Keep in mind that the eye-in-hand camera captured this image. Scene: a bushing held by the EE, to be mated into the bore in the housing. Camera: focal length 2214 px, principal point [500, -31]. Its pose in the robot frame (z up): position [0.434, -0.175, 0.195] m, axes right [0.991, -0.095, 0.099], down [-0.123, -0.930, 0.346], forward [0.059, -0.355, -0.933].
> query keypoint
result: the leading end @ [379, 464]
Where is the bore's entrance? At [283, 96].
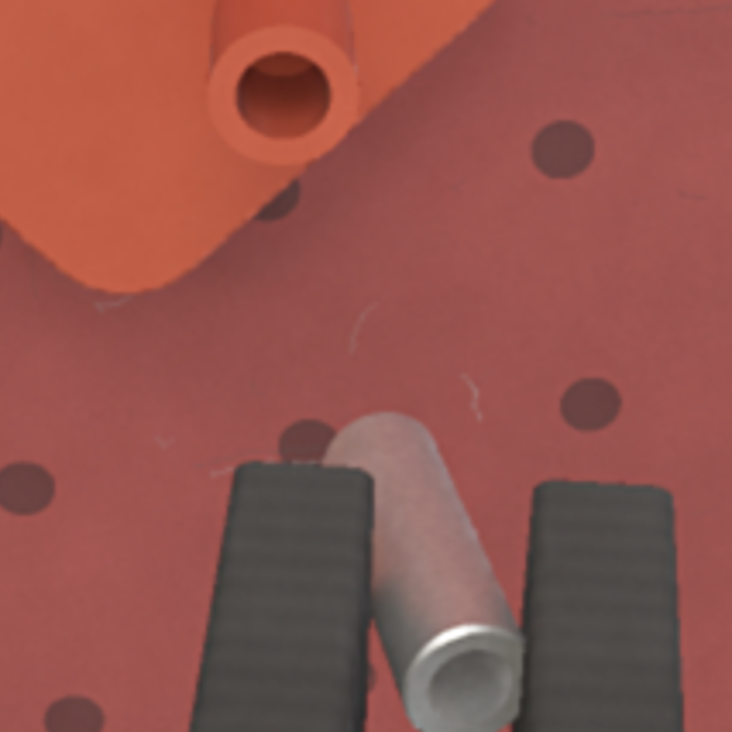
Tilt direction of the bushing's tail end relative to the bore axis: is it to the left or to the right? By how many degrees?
Right, 9°

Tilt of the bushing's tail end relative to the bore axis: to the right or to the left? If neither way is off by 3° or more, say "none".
Right

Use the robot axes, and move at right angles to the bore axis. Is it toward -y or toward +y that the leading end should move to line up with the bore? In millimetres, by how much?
+y, 7.0 mm

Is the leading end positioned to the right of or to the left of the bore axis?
Right

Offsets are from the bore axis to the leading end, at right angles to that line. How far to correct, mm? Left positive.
6.2 mm

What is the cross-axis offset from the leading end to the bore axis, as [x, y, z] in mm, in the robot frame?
[-5.7, 7.0, 0.0]

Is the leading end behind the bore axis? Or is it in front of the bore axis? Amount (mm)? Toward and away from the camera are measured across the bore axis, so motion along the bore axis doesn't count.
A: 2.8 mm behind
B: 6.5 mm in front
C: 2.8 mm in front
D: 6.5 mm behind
D

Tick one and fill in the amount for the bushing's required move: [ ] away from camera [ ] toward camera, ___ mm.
Toward camera, 6.5 mm

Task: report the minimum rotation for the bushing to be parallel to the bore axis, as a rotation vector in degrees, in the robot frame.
[1, -9, 0]

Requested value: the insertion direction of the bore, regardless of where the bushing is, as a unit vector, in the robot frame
[0.00, 0.00, -1.00]

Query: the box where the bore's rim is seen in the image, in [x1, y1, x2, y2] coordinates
[235, 52, 331, 139]

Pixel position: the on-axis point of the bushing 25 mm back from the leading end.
[464, 673]

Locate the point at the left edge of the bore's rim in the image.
[235, 98]

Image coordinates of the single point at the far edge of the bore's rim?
[286, 139]

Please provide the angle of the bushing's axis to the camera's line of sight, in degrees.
33°

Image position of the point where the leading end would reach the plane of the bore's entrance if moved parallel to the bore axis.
[353, 156]

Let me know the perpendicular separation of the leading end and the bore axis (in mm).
9.0 mm
